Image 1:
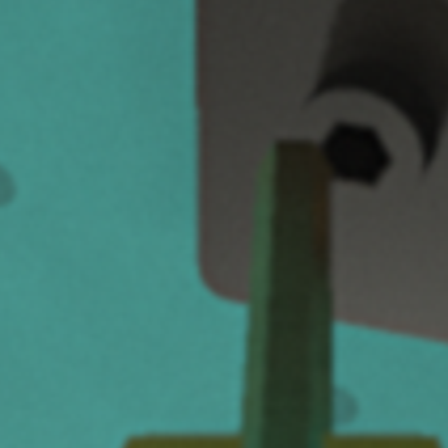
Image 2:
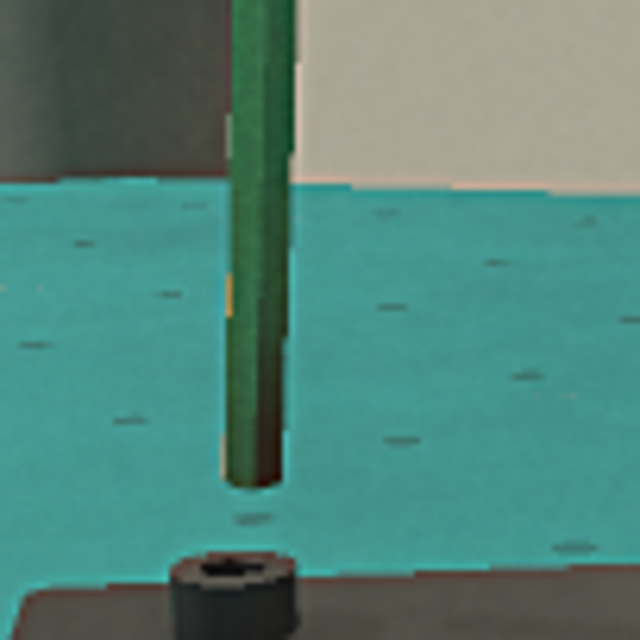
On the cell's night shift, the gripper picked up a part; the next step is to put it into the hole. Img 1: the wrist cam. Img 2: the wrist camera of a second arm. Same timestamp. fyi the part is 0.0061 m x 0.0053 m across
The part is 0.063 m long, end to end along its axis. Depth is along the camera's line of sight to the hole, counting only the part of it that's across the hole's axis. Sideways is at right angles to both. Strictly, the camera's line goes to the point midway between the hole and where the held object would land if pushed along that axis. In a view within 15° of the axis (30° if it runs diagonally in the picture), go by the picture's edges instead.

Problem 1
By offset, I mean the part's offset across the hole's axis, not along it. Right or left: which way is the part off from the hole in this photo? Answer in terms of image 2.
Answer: It's off to the right.
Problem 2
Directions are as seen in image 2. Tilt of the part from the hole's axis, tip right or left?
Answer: Left
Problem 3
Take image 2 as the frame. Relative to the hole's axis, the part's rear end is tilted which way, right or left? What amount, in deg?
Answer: Right, 4°
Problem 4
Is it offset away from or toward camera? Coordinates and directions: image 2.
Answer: Away
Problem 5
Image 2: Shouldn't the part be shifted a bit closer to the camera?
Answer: Yes
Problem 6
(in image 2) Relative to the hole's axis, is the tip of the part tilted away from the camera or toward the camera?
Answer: Away
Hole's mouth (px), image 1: (354, 155)
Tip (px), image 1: (294, 167)
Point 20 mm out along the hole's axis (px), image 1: (281, 273)
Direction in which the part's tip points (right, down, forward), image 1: [0.00, -0.57, 0.82]
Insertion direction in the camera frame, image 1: [0.29, -0.59, 0.75]
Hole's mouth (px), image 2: (232, 567)
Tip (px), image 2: (252, 477)
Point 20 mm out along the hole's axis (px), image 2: (220, 348)
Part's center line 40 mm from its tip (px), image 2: (263, 57)
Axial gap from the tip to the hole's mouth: 7.5 mm
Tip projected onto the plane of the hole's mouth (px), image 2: (256, 557)
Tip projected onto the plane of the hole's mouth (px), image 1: (321, 126)
